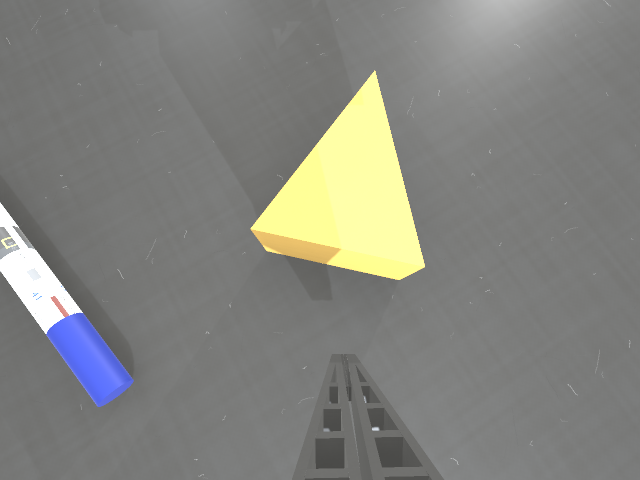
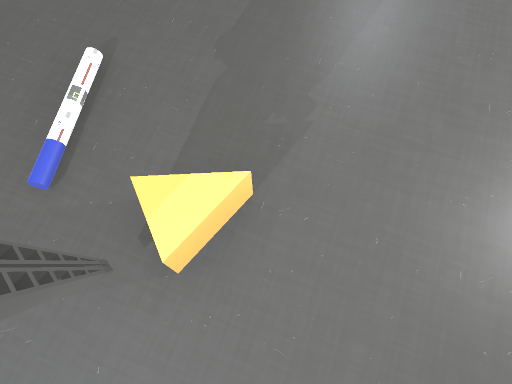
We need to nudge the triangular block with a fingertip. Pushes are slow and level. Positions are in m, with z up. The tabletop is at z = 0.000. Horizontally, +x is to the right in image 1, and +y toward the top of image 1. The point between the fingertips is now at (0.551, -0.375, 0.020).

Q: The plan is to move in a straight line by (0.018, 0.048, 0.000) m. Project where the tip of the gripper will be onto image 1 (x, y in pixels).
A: (381, 248)

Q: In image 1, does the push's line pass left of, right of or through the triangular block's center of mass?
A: Right of it

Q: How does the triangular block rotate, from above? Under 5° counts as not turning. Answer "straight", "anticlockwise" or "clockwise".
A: anticlockwise

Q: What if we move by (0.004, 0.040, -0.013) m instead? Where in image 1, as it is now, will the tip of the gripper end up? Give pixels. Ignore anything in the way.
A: (347, 271)

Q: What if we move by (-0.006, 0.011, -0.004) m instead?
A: (327, 333)
